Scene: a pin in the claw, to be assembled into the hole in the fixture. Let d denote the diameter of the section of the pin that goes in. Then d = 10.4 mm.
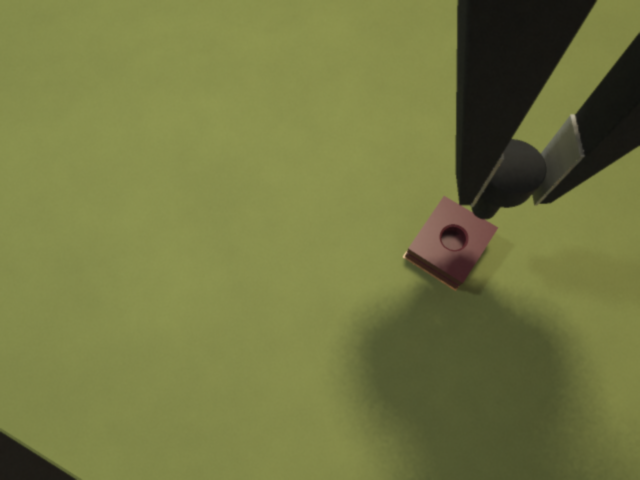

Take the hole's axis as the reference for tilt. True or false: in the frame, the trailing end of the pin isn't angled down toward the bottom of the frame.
True
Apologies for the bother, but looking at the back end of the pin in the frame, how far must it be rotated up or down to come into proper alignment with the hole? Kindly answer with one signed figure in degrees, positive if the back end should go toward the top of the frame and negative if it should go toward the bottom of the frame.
-5°
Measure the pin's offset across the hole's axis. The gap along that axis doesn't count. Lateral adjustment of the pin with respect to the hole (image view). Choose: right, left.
Left
